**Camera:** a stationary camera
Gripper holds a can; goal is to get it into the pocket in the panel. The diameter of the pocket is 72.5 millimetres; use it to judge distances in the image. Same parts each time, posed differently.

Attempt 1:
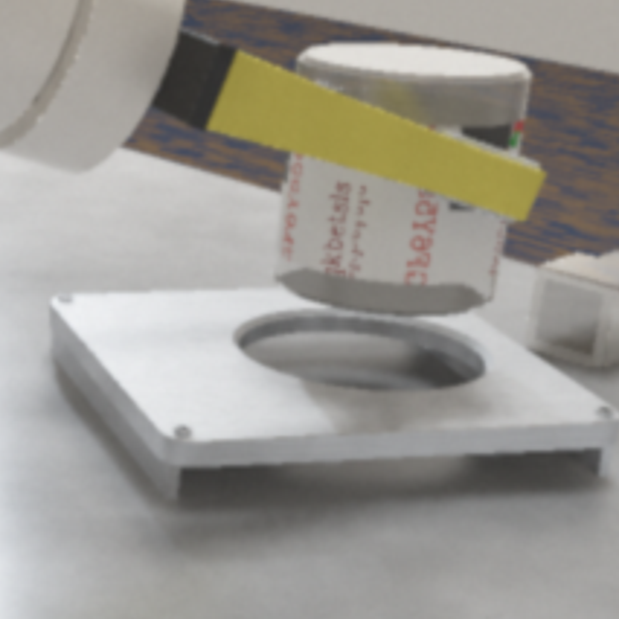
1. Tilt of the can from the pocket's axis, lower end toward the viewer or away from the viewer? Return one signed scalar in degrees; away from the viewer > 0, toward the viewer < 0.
-2.8
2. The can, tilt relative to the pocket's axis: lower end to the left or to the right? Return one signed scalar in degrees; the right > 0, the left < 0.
-0.3
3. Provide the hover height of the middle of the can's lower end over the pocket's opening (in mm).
17.5

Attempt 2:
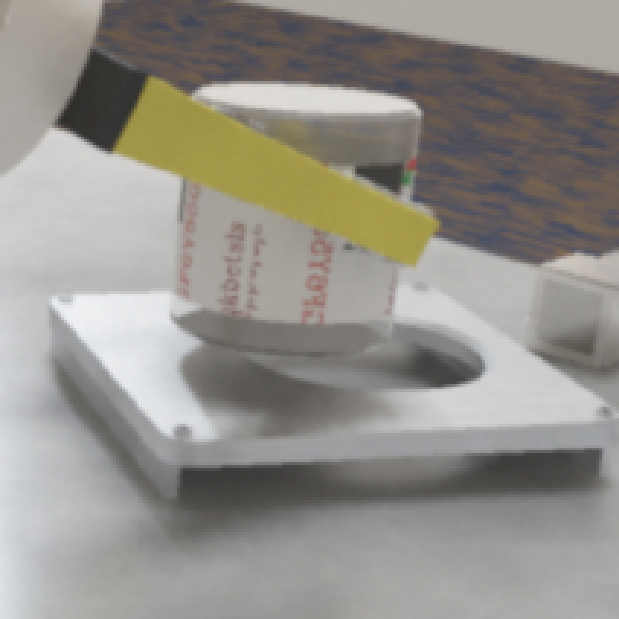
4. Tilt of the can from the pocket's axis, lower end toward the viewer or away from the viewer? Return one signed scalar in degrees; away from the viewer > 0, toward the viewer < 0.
-4.3
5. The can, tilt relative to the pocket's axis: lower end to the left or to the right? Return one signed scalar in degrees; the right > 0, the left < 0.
0.0
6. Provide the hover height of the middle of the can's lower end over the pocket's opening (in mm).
7.6
